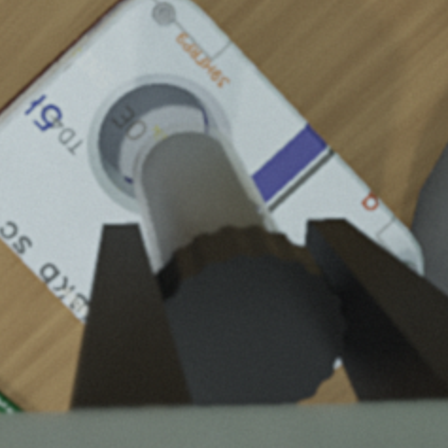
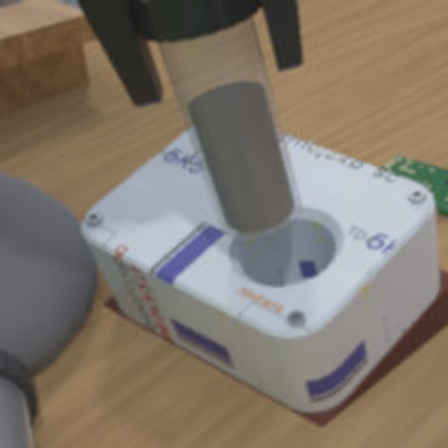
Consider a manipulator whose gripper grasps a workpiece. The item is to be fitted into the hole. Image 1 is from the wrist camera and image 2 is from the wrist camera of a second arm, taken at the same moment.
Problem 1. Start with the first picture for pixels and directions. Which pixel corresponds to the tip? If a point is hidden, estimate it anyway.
(185, 169)
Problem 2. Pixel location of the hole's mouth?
(159, 145)
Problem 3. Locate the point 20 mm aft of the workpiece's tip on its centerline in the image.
(206, 225)
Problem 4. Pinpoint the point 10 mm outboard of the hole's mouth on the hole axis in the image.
(165, 156)
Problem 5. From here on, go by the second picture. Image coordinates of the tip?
(262, 219)
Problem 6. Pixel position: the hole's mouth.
(286, 245)
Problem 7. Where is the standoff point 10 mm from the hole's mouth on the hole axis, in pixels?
(276, 209)
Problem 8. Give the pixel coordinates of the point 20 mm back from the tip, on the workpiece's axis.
(236, 131)
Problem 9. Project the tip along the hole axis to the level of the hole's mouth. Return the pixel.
(268, 239)
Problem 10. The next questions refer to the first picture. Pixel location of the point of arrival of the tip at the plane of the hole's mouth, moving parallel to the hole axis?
(181, 163)
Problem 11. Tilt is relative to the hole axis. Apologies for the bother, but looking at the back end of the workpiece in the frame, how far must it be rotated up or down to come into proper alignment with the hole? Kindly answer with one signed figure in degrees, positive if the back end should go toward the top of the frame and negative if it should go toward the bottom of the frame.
+13°
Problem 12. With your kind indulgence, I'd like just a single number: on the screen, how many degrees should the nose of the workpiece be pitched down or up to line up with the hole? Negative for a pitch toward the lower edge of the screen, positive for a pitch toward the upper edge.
-13°
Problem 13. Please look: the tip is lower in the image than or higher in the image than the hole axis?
Lower
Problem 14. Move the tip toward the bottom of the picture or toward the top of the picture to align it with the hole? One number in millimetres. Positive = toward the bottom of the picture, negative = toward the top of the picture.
-3.2
